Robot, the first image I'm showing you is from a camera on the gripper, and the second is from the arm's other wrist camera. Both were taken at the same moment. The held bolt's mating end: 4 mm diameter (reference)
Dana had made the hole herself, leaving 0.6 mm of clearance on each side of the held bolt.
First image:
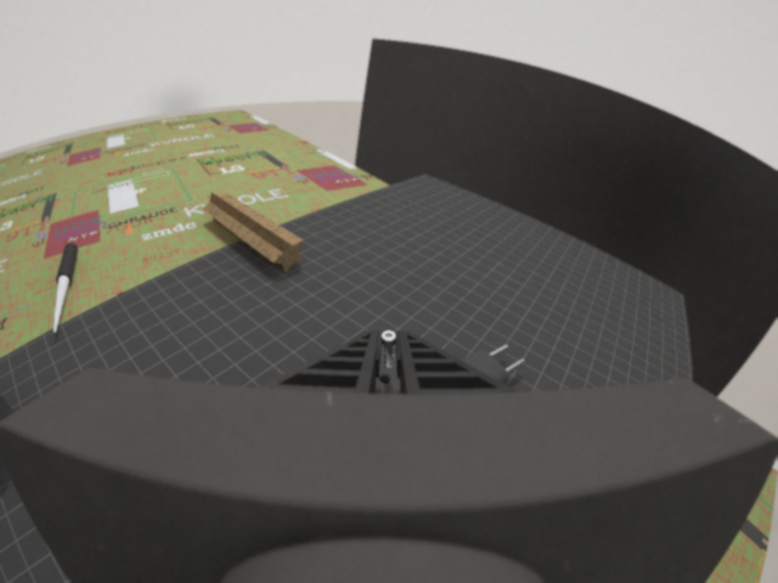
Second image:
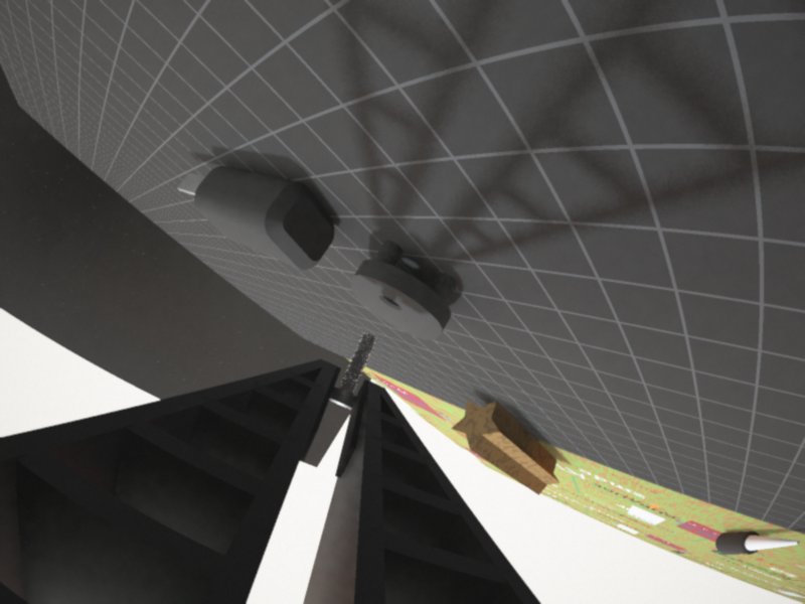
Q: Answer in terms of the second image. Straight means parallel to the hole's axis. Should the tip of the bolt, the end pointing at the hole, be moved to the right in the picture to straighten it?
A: Yes
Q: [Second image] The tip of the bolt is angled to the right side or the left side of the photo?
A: It is angled to the left side.
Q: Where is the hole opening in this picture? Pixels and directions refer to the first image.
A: (385, 378)
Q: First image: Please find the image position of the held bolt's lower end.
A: (388, 365)
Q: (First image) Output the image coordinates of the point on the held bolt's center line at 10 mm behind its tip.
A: (388, 349)
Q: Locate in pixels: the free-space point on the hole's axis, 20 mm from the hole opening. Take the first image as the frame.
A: (391, 348)
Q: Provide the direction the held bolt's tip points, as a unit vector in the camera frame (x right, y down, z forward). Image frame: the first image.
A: [-0.01, 0.81, 0.59]
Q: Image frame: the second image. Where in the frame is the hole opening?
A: (390, 303)
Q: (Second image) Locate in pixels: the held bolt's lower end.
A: (370, 335)
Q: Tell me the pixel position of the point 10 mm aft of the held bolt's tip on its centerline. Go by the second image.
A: (353, 372)
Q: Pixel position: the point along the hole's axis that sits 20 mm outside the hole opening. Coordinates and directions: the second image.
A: (347, 371)
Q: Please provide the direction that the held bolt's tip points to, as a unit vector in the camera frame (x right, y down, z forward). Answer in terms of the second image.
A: [0.39, -0.88, 0.26]
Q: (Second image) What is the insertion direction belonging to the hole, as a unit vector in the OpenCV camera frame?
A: [0.51, -0.82, 0.26]
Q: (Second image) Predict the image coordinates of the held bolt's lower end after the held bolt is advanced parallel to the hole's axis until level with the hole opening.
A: (390, 302)
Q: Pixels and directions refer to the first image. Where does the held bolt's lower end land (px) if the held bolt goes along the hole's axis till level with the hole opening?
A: (385, 379)
